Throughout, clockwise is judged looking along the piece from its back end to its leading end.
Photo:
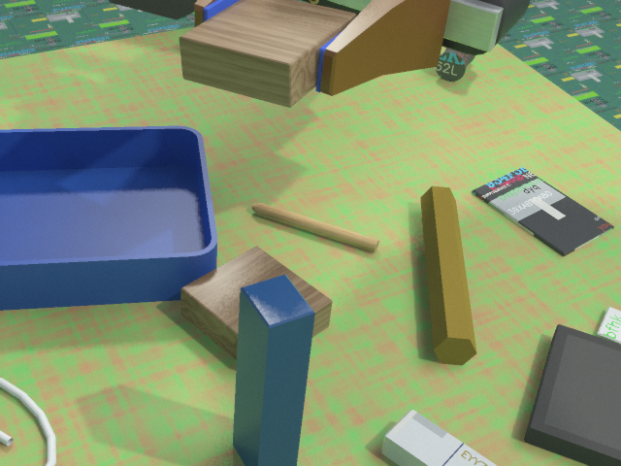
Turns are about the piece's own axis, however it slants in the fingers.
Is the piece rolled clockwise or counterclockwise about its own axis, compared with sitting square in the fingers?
clockwise
